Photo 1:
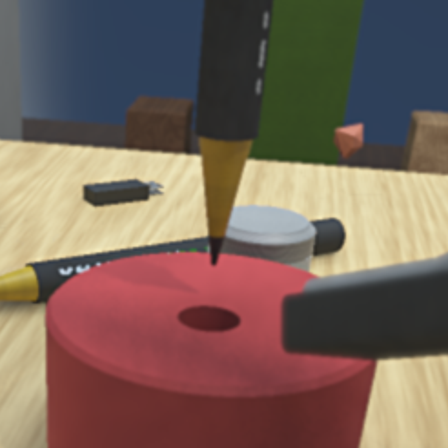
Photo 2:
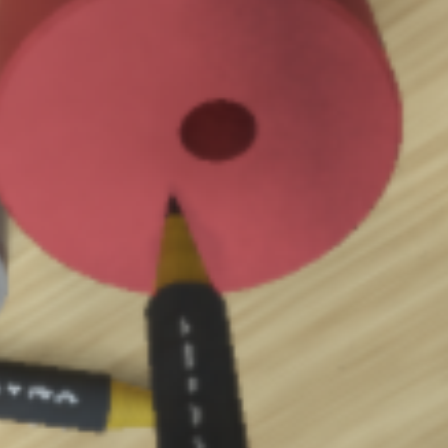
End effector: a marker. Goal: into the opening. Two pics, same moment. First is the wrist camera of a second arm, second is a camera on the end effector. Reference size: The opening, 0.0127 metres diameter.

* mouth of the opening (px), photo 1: (209, 318)
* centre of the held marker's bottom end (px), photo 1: (213, 264)
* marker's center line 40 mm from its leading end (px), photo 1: (233, 54)
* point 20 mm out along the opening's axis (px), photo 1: (218, 220)
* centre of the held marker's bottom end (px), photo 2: (172, 197)
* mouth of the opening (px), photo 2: (218, 131)
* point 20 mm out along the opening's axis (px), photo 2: (232, 211)
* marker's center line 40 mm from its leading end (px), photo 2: (194, 382)
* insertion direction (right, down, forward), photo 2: [0.02, -0.51, 0.86]
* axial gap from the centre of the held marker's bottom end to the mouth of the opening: 7.1 mm
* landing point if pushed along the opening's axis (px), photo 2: (168, 169)
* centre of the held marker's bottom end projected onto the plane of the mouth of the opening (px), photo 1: (210, 297)
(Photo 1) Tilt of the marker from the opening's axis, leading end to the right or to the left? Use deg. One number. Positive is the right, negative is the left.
0
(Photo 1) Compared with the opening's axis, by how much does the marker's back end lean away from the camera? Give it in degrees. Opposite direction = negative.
0
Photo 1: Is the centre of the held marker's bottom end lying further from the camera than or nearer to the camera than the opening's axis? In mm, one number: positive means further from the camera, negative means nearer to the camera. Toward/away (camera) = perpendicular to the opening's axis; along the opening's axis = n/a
11.1
